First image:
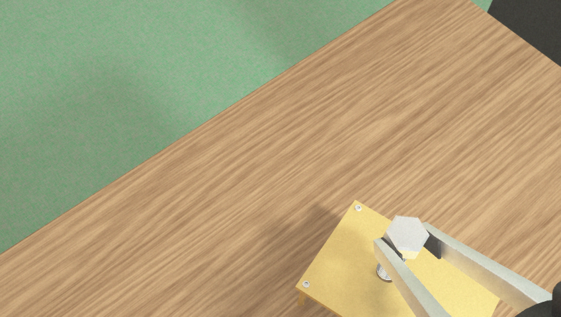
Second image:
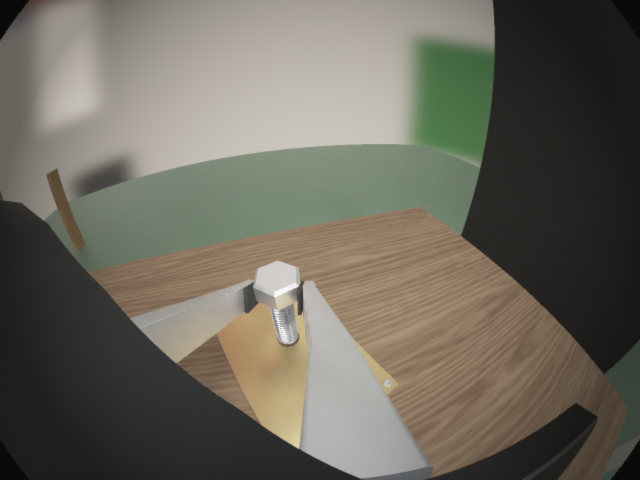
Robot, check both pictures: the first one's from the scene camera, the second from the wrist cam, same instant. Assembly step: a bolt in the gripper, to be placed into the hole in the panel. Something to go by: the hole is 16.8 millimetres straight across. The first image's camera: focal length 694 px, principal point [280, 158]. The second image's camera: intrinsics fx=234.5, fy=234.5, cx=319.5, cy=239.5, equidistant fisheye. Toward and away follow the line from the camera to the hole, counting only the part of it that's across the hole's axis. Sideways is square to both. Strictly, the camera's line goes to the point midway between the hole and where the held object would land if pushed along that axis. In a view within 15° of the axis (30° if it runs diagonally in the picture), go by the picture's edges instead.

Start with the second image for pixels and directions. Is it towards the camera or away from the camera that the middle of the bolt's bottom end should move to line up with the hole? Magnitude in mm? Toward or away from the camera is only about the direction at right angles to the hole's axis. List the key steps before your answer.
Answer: The second image: leading end at [287, 335], hole at [288, 337]
The first image: leading end at [387, 270], hole at [387, 271]
Let g be the gap along the axis, d the offset away from the second image's camera, and s the offset to the right in the second image
s ≈ -0.2 mm
In the second image it looks 1.4 mm out along the axis: 0.54 g + 0.84 d = 1.4
In the first image it looks -0.8 mm across the axis (right is positive): -0.91 d + 0.41 s = -0.8
Solving: g = 1.4 mm, d = 0.8 mm
Final answer: towards, 0.8 mm
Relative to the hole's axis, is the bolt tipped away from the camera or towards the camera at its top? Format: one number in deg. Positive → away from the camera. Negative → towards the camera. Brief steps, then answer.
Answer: If it were straight, the bolt would be seen about 33° from end-on
It's seen about 32° from end-on
Its top leans 33 - 32 = 1° towards the camera, so its leading end points away from the camera
Final answer: -1
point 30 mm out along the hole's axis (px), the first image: [396, 253]
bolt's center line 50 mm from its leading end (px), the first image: [403, 240]
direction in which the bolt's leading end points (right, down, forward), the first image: [-0.09, 0.53, 0.84]
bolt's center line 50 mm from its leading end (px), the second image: [278, 290]
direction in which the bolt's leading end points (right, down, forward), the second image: [0.00, 0.82, 0.57]
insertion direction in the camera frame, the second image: [0.00, 0.83, 0.56]
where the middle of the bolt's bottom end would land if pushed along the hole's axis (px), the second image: [287, 336]
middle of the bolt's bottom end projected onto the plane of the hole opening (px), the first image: [386, 271]
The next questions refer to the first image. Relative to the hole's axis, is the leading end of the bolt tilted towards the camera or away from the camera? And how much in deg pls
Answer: away, 1°
